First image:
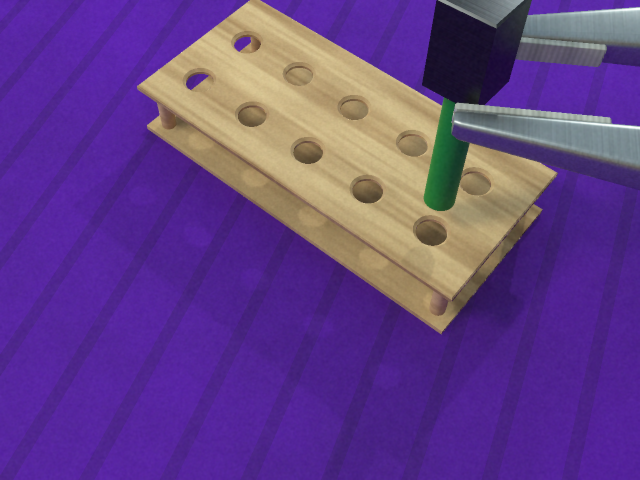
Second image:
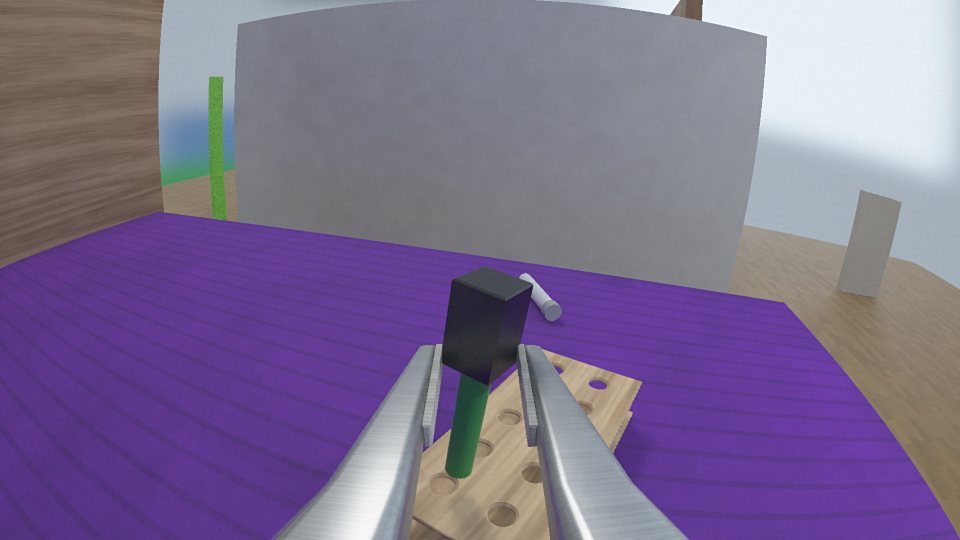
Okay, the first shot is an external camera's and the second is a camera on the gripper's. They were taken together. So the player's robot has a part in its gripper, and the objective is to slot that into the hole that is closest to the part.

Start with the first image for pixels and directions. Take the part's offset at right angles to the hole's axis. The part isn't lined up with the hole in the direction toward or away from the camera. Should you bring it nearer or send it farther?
Nearer
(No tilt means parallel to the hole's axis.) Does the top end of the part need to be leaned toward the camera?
Yes
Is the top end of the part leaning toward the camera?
No
